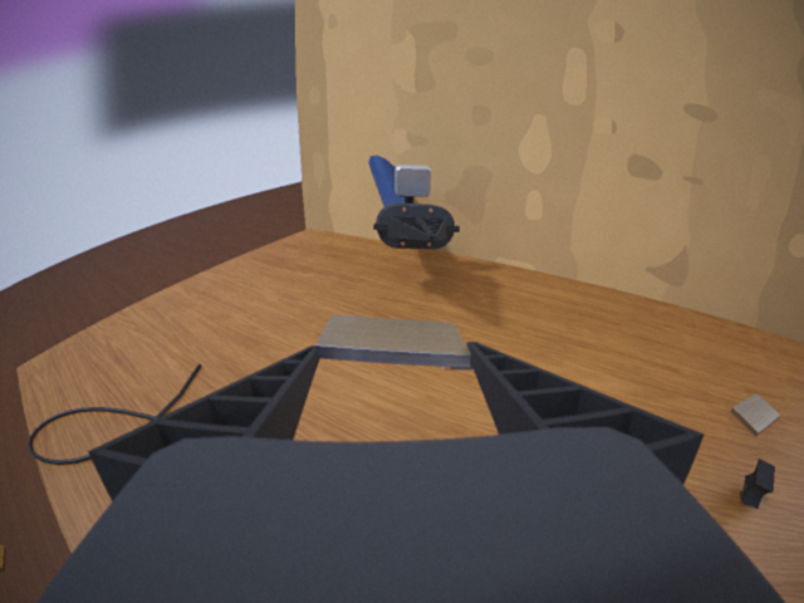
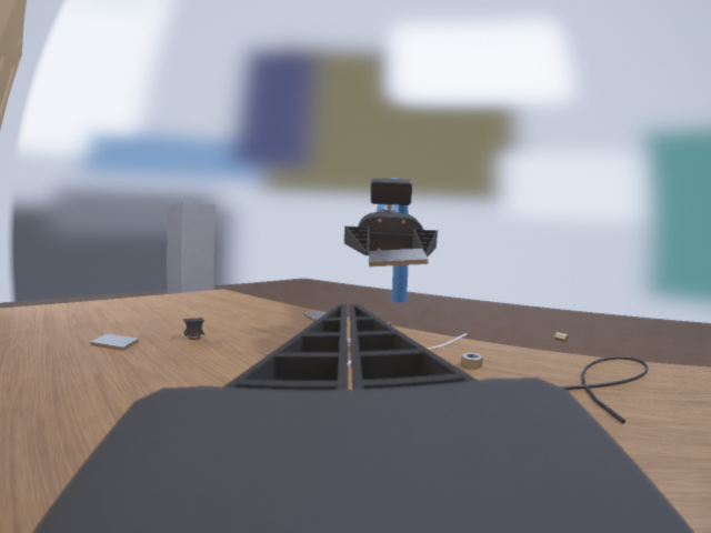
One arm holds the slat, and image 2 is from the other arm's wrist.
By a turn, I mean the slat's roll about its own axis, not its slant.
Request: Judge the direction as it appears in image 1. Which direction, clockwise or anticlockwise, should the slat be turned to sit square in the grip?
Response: Anticlockwise
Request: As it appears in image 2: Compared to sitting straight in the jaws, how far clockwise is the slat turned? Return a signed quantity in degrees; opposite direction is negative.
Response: -5
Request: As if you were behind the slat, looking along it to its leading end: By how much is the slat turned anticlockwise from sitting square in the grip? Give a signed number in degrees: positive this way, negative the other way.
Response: -5
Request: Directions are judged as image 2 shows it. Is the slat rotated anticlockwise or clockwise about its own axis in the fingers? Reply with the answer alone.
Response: Anticlockwise
